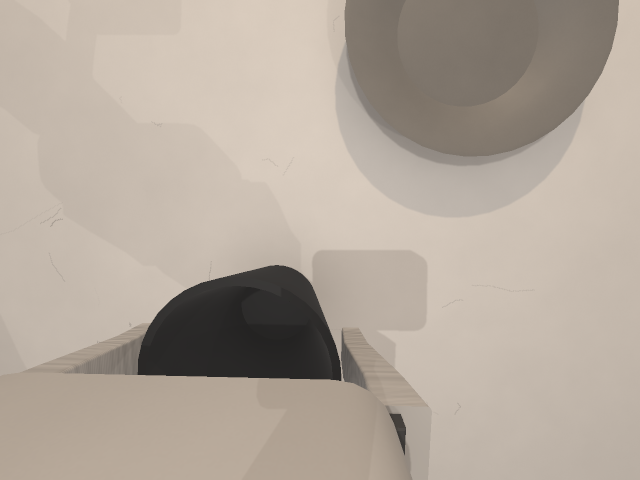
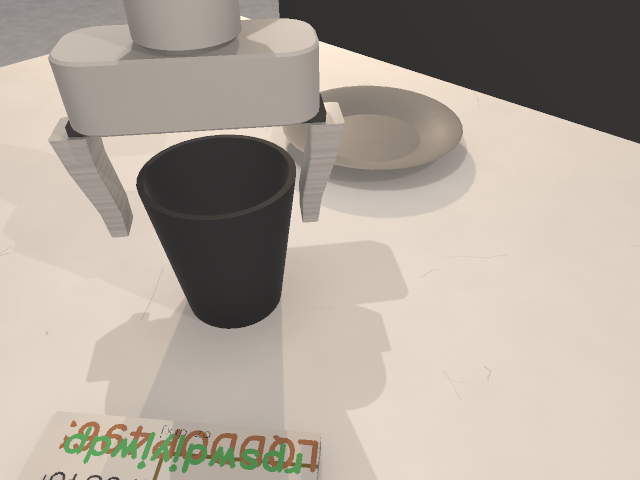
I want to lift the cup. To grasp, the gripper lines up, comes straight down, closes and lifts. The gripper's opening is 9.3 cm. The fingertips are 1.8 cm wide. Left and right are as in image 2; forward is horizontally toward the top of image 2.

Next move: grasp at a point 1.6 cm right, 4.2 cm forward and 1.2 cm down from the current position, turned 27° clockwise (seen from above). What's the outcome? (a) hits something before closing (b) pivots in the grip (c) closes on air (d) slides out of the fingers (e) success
d
